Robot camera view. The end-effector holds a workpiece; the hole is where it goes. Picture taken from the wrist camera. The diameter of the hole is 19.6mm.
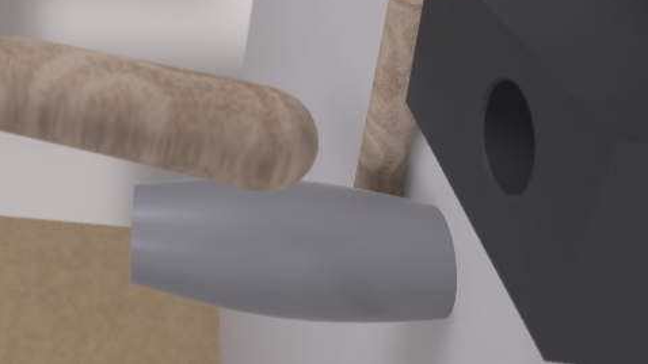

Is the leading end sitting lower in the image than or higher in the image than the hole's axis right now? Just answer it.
lower
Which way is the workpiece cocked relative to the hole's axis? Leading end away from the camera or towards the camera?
away
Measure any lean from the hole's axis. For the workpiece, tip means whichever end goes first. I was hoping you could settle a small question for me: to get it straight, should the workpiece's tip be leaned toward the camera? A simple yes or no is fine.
Yes
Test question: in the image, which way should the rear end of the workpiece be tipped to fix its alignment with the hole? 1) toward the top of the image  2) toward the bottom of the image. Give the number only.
2
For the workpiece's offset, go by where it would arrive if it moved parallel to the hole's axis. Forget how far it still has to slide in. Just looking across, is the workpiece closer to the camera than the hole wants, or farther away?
closer
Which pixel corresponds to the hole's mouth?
[504, 137]
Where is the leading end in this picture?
[315, 149]
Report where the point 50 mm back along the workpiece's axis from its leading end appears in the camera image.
[27, 86]
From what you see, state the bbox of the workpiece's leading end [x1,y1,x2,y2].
[312, 139, 318, 160]
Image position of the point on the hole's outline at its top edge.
[501, 80]
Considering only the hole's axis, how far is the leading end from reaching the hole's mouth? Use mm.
33 mm
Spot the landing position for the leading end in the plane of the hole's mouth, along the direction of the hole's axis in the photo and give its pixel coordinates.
[538, 163]
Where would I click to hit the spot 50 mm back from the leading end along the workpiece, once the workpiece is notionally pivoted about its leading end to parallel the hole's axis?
[23, 131]
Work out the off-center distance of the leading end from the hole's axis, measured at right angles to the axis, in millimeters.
11 mm
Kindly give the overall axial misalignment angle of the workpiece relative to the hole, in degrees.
9.6°
